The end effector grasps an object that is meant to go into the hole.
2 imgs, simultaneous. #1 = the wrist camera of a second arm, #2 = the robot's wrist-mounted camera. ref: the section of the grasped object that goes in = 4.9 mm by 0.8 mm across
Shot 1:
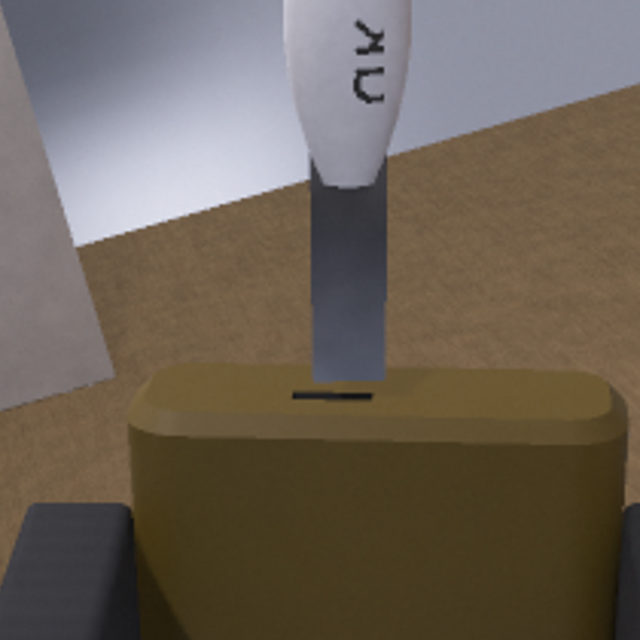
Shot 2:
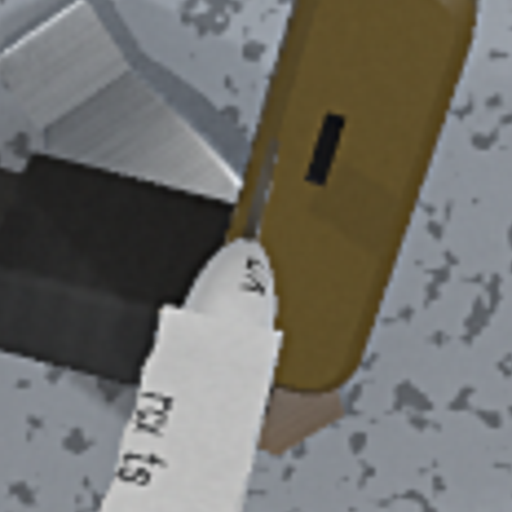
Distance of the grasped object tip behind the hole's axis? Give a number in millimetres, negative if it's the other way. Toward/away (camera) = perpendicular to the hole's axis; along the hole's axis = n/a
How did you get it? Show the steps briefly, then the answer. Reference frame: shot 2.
Shot 2: tip at [269, 169], hole at [325, 149]
Shot 1: tip at [349, 379], hole at [332, 396]
Let g be the gap along the axis, d the offset away from shot 2's camera, and s the offset to the right in shot 2
s ≈ -3.5 mm
In shot 2 it looks 2.2 mm out along the axis: 0.45 g + 0.89 d + 0.02 s = 2.2
In shot 1 it looks 1.1 mm out along the axis: 0.93 g - 0.01 d + 0.35 s = 1.1
Solving: g = 2.5 mm, d = 1.3 mm
Answer: 1.3

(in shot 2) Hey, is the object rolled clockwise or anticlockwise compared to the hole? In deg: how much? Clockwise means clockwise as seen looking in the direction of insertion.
anticlockwise, 4°

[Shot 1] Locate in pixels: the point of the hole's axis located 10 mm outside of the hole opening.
[331, 255]

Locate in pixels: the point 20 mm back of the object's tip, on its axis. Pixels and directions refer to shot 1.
[348, 77]

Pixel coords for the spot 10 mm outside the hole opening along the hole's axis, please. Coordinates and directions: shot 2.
[310, 215]

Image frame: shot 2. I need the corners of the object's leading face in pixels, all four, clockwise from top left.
[270, 136], [281, 139], [268, 201], [256, 199]

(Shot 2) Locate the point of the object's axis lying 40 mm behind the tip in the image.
[186, 471]

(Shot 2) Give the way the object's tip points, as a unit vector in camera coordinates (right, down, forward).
[0.19, -0.64, 0.75]

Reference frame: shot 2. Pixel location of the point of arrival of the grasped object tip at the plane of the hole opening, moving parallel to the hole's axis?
[273, 153]

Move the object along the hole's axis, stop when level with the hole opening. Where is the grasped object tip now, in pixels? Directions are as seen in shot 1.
[349, 414]
